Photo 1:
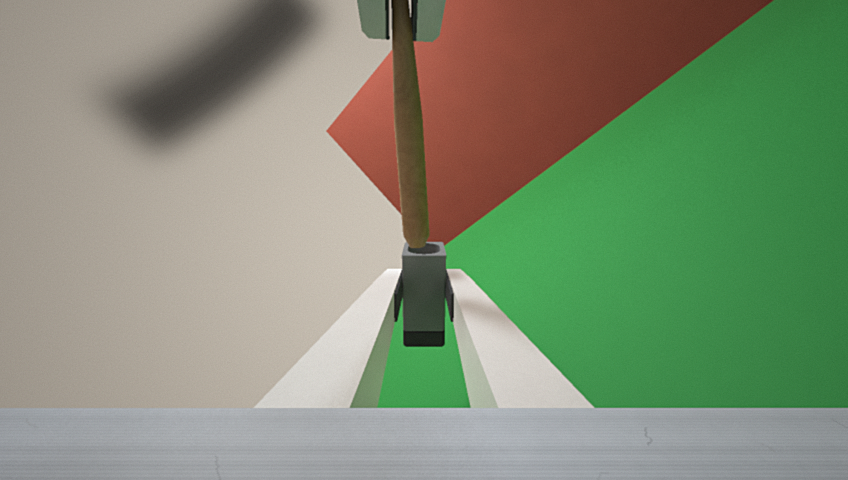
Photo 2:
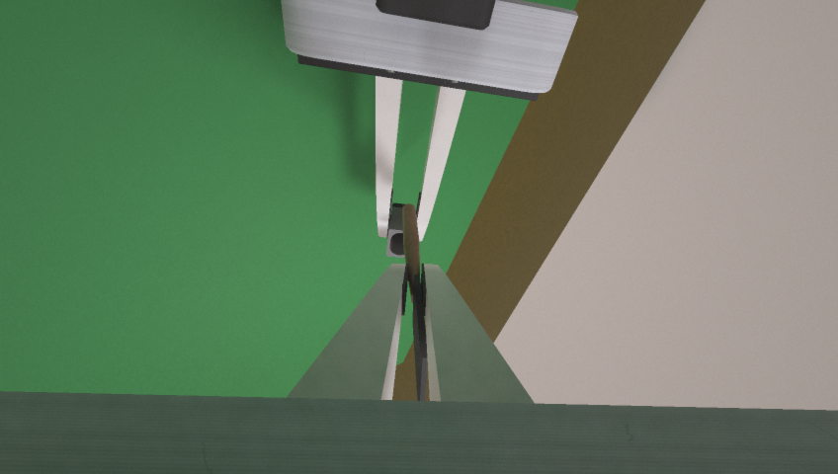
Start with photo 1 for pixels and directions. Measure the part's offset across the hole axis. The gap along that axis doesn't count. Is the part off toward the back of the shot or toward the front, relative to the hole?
Toward the front

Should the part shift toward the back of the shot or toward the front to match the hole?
Toward the back

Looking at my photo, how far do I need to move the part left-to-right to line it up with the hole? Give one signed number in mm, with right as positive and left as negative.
+3 mm

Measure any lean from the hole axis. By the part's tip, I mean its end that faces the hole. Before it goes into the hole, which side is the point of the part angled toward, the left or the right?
It's angled toward the right.

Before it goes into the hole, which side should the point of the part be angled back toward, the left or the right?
It should be angled back toward the left.

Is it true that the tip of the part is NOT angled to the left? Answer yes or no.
yes
